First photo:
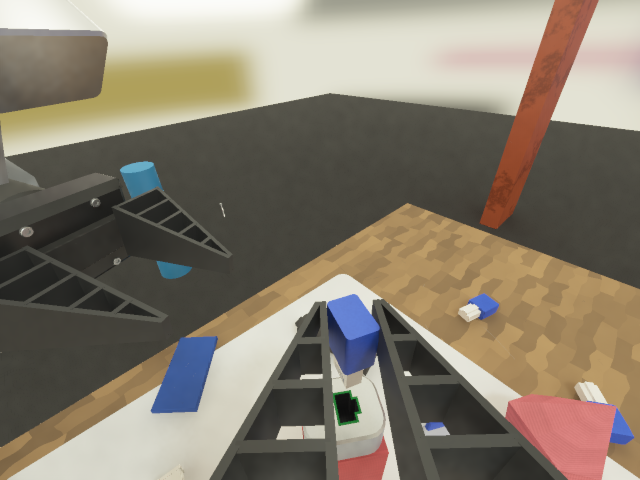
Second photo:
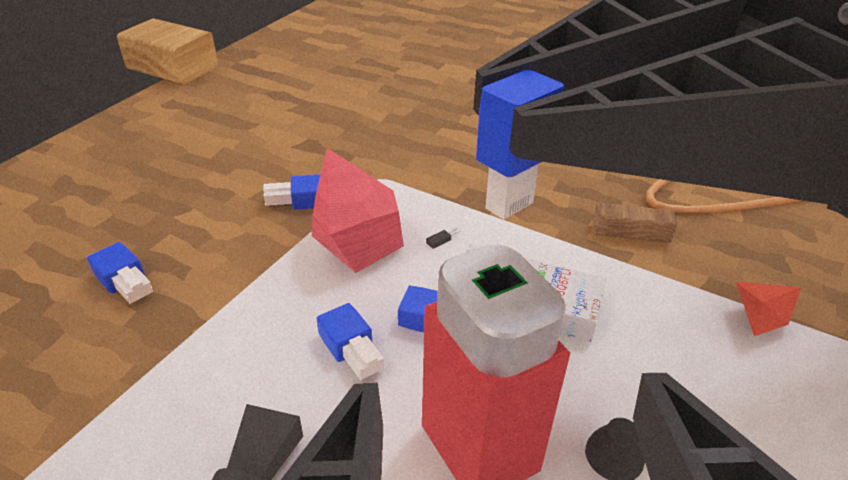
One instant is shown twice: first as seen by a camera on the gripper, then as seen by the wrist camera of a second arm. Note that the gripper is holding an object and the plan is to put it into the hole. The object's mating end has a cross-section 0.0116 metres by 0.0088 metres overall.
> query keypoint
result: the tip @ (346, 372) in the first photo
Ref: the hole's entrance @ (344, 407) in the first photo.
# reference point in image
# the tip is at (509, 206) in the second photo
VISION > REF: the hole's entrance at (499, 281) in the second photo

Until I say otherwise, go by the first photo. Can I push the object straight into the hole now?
No. Roll the object 12.2 degrees clockwise, as seen from its top. Then slide it straight in.
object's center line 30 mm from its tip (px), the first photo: (351, 323)
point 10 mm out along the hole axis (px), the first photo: (345, 395)
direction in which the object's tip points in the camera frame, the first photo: [0.02, 0.82, 0.57]
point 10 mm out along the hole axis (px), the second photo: (502, 256)
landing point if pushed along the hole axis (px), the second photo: (499, 281)
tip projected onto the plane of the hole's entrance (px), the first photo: (345, 407)
